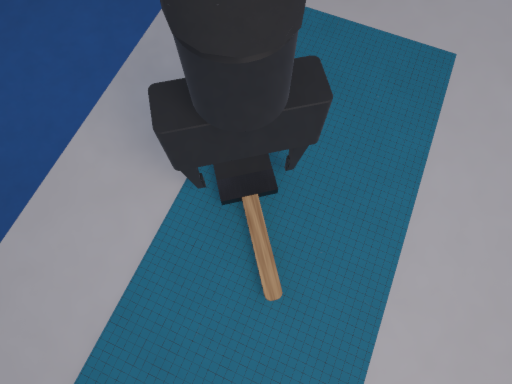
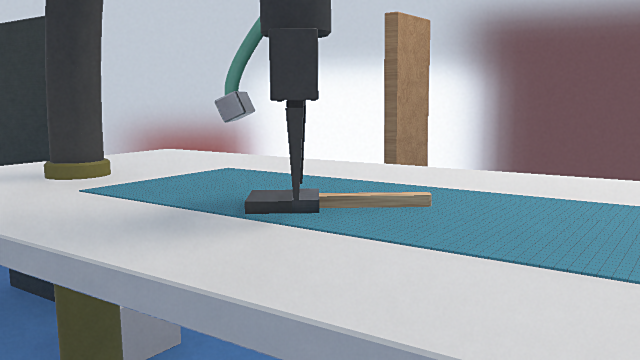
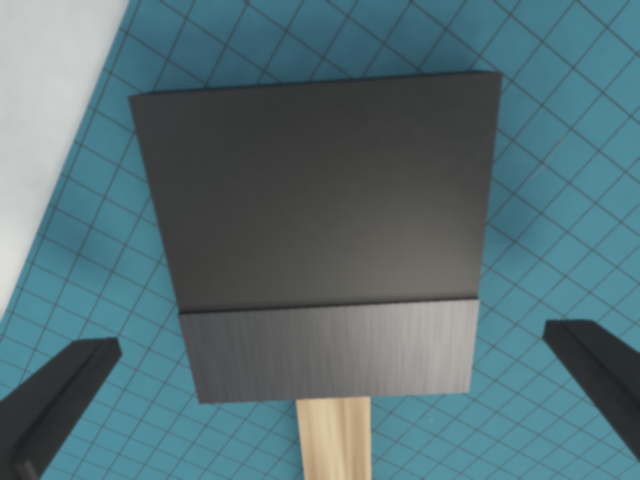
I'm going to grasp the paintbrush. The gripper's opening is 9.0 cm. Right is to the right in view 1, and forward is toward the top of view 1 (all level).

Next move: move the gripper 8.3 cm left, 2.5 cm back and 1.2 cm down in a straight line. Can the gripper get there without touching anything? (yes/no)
no
